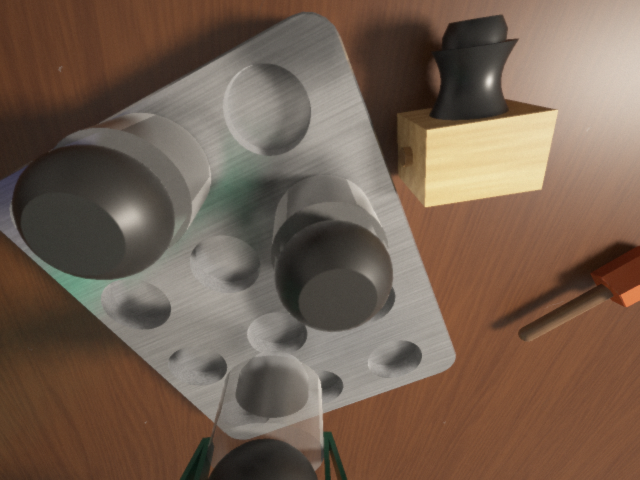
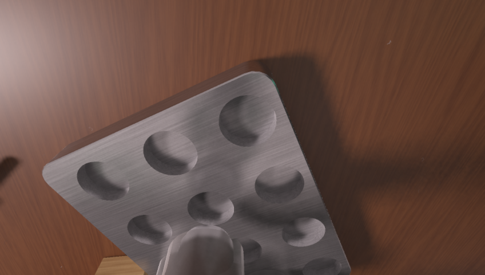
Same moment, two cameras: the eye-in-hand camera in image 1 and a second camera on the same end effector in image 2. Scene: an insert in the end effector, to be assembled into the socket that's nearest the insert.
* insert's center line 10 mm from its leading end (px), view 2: (205, 257)
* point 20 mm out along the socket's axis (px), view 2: (206, 239)
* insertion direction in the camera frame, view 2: [-0.01, -0.51, 0.86]
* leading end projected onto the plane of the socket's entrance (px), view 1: (276, 333)
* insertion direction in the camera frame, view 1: [-0.07, -0.49, 0.87]
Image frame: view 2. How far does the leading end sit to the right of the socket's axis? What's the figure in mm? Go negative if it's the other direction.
0.4
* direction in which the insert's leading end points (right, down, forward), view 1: [-0.04, -0.50, 0.87]
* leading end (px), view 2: (207, 239)
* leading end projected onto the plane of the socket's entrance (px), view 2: (211, 210)
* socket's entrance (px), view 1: (277, 335)
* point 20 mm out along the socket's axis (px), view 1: (275, 373)
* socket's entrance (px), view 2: (210, 209)
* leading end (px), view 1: (274, 370)
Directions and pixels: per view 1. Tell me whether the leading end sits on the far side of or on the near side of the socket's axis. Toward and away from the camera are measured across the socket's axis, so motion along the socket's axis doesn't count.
near side
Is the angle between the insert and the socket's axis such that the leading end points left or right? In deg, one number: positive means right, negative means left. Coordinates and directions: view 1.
2
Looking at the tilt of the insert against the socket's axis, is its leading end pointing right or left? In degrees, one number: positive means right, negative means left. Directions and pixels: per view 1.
2
